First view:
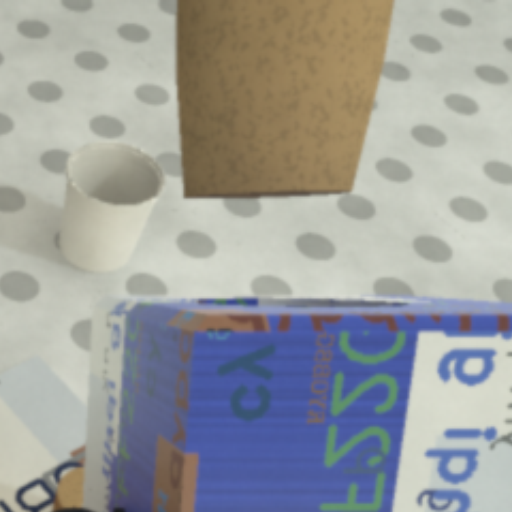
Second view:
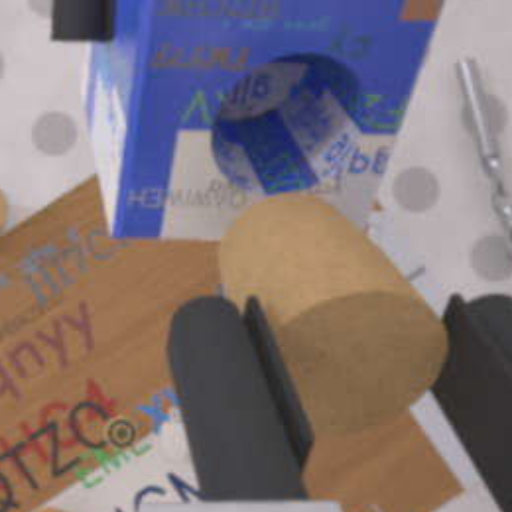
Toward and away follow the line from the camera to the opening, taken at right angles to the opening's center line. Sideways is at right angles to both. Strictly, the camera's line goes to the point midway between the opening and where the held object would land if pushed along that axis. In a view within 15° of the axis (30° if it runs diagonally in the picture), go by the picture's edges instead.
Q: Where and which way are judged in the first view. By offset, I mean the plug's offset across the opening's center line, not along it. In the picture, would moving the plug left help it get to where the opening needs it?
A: No
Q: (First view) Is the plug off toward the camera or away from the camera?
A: away from the camera
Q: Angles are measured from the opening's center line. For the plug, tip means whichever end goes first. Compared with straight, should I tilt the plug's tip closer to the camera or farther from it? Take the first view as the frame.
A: Closer to the camera.
